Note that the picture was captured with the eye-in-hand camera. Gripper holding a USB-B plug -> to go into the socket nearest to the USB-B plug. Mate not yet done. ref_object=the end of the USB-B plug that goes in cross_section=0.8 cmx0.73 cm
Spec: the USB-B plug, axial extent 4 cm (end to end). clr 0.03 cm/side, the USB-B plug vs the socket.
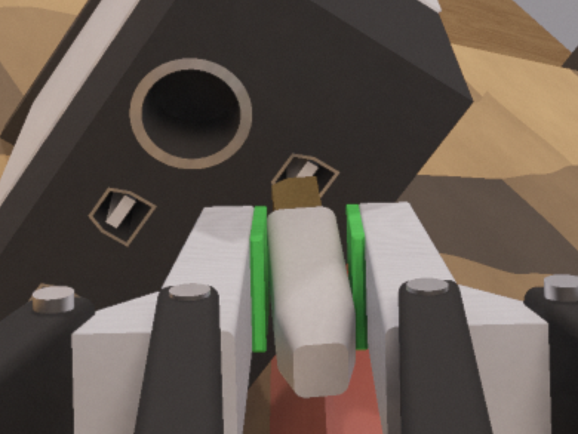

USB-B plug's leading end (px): (294, 197)
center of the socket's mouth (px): (303, 180)
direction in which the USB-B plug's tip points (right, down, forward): [-0.08, -0.33, 0.94]
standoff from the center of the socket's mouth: 10 mm
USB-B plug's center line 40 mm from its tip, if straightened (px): (302, 357)
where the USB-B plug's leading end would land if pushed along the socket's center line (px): (292, 166)
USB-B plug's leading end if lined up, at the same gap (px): (305, 211)
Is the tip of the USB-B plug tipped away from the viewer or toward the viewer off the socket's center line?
toward
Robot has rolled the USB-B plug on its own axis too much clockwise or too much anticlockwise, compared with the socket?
anticlockwise
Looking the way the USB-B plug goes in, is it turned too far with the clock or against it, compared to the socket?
Against it
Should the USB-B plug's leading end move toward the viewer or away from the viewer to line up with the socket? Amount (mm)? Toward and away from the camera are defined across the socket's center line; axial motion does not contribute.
away, 3 mm
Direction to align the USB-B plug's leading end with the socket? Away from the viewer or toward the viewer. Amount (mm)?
away, 3 mm
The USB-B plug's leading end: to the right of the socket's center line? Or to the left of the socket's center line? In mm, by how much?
left, 2 mm
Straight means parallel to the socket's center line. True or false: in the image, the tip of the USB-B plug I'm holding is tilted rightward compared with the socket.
False
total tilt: 4°
